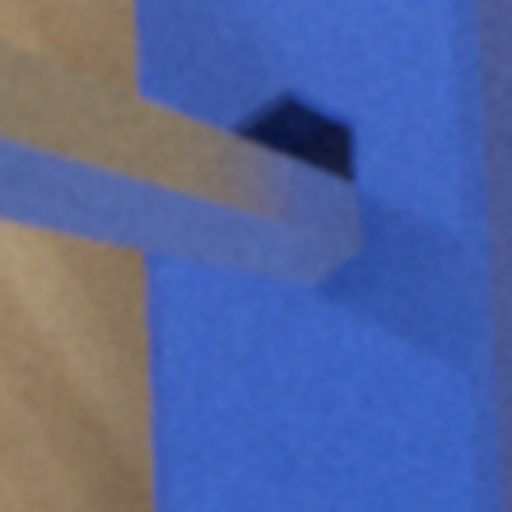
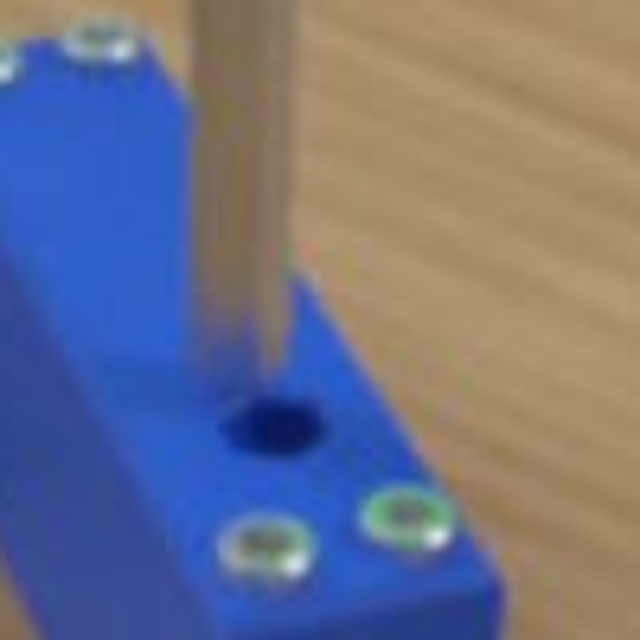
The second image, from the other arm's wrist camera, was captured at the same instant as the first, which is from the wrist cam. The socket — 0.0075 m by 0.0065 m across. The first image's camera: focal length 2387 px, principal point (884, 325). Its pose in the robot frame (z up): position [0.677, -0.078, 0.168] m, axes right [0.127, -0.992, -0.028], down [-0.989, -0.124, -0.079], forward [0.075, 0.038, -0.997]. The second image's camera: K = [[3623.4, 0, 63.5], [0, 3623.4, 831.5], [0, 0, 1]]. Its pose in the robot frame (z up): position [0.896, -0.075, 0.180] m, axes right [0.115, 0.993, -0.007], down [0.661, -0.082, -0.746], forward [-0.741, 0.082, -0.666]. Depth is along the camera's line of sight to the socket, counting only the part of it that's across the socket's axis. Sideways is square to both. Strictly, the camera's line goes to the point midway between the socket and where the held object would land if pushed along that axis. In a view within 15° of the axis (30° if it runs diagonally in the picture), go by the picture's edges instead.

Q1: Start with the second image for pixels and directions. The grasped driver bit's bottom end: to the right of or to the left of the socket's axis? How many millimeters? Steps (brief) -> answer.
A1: Leading end at (237, 367), socket at (272, 424)
Gap along the axis ≈ 2.4 mm
Pushed straight in, it lands at (236, 396)
Its miss has a component of 37.2 px left
Scale that way ≈ 14.34 px/mm
Offset = 37.2 / 14.34 = 2.6 mm
So: 2.6 mm left

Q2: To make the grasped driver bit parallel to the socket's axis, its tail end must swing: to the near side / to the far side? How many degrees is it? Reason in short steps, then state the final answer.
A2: If it were straight, the grasped driver bit would be seen about 56° from end-on
It's seen about 58° from end-on
Its tail end leans 58 - 56 = 2° to the far side, so its leading end points to the near side
So: 2° to the near side

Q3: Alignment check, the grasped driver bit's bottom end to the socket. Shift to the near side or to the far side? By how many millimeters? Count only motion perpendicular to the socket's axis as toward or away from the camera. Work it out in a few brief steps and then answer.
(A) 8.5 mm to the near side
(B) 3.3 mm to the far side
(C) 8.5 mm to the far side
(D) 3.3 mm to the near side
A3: The second image: leading end at (237, 367), socket at (272, 424)
The first image: leading end at (306, 224), socket at (293, 161)
Let g be the gap along the axis, d the offset away from the second image's camera, and s the offset to the right in the second image
s ≈ -2.6 mm
In the second image it looks 3.9 mm out along the axis: 0.82 g + 0.58 d = 3.9
In the first image it looks 2.7 mm across the axis (down is positive): 0.98 d + 0.19 s = 2.7
Solving: g = 2.5 mm, d = 3.3 mm
So: D
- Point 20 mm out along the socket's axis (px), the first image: (180, 101)
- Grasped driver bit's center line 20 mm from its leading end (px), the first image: (194, 189)
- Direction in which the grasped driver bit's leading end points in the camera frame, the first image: [0.03, 0.04, 1.00]
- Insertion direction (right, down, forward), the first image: [0.03, 0.08, 1.00]
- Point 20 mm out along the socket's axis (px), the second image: (282, 175)
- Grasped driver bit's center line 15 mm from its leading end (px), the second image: (240, 177)
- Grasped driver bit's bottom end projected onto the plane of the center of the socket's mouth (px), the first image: (318, 229)
